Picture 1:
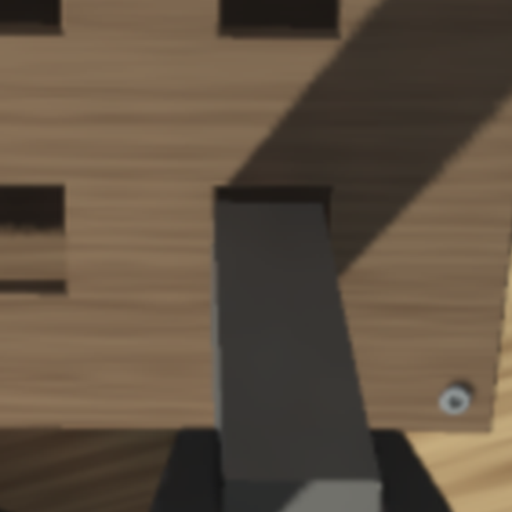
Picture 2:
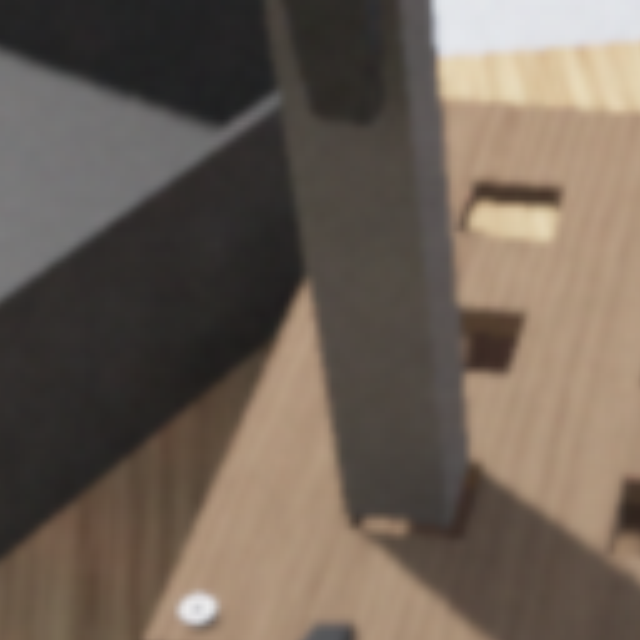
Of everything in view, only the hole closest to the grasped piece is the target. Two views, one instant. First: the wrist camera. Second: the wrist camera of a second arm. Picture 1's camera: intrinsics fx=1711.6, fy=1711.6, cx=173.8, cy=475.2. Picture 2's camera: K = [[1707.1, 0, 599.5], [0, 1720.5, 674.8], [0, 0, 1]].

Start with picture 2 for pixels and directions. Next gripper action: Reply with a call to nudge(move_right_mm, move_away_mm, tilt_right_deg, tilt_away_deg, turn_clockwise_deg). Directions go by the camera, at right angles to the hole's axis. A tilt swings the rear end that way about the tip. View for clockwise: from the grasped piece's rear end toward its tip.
nudge(1.1, -1.1, 0, 0, 0)
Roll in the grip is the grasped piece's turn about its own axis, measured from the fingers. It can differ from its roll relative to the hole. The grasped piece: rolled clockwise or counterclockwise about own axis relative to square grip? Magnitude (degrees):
0°
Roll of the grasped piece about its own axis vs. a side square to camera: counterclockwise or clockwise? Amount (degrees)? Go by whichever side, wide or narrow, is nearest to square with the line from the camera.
Clockwise, 17°
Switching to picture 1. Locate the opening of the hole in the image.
x=271, y=242
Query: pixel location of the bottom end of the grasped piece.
x=265, y=254
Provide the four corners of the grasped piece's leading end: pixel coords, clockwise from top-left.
x=212, y=202, x=321, y=203, x=316, y=305, x=210, y=303
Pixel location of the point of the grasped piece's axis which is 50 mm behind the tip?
x=285, y=430
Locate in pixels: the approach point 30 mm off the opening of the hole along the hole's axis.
x=283, y=336
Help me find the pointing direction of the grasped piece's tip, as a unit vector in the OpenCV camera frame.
[0.01, -0.47, 0.88]
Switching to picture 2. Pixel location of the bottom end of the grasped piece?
x=408, y=485
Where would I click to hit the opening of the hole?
x=417, y=494
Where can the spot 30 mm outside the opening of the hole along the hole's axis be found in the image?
x=396, y=300
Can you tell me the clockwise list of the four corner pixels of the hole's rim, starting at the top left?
x=376, y=452, x=483, y=462, x=461, y=537, x=349, y=526
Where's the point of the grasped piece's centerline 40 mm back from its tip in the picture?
x=377, y=215
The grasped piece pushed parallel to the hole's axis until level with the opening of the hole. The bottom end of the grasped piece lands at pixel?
x=408, y=489
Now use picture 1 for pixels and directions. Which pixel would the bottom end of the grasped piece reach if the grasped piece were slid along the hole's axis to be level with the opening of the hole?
x=264, y=252
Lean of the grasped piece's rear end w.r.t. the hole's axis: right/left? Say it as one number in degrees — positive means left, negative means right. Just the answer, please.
0
